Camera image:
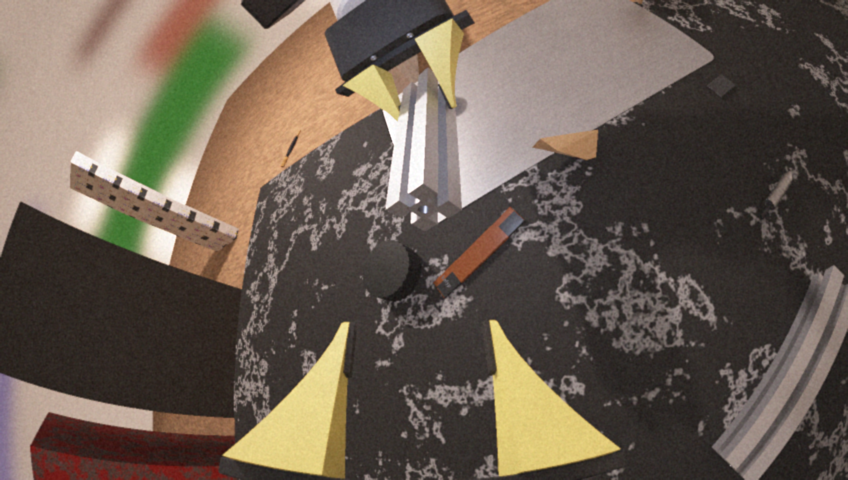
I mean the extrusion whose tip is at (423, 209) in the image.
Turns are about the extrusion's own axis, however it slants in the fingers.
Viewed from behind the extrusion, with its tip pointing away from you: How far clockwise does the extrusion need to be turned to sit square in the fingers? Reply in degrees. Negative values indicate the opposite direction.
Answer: -14
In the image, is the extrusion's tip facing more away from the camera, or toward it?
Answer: toward
